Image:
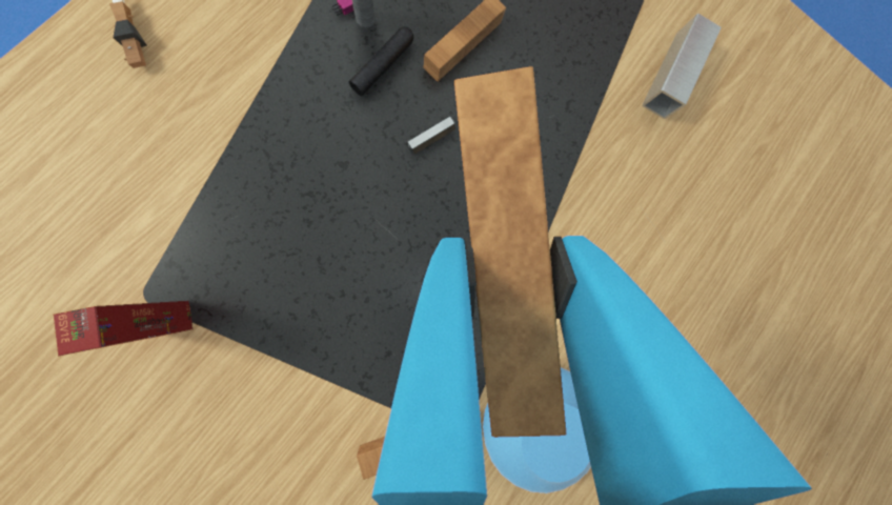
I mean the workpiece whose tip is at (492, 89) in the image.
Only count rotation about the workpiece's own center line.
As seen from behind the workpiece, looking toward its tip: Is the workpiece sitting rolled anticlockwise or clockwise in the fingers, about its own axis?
Anticlockwise

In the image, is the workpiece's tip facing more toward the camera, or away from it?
Away

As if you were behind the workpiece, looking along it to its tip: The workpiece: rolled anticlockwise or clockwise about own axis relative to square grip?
Anticlockwise

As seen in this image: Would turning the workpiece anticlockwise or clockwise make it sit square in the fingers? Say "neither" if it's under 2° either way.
Clockwise

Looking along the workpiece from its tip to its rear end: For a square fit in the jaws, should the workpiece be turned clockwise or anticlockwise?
Anticlockwise
